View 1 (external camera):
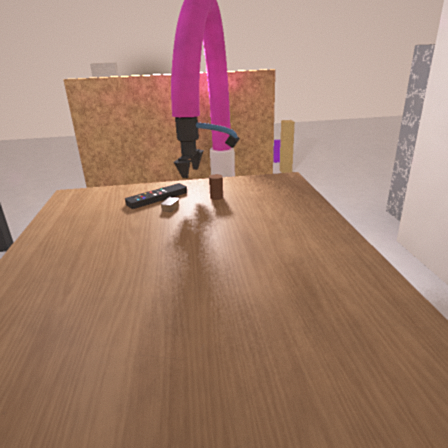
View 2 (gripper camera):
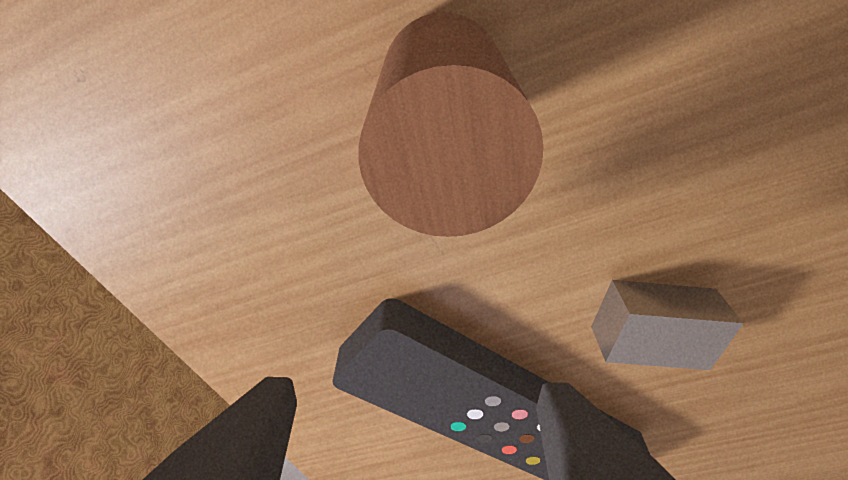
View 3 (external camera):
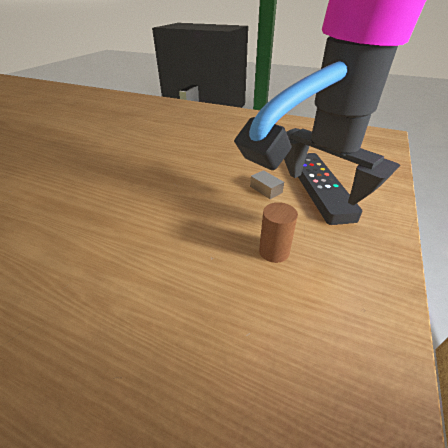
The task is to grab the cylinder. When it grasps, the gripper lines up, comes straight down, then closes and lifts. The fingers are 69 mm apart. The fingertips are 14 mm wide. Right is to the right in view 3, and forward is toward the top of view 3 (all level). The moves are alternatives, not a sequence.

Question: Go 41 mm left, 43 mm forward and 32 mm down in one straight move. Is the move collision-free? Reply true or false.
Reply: true

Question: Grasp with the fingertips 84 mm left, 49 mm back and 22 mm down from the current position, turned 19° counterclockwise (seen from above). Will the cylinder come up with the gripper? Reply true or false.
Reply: false

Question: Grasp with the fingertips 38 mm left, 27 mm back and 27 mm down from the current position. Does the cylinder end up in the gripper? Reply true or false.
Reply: false

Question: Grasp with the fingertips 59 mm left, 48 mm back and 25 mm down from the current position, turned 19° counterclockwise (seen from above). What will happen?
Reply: It's held firmly, and lifts cleanly.

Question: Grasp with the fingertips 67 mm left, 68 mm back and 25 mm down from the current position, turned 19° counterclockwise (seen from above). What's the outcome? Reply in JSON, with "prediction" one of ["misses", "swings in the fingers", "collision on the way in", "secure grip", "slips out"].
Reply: {"prediction": "slips out"}

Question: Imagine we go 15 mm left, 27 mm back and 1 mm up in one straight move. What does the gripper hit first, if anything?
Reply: Nothing
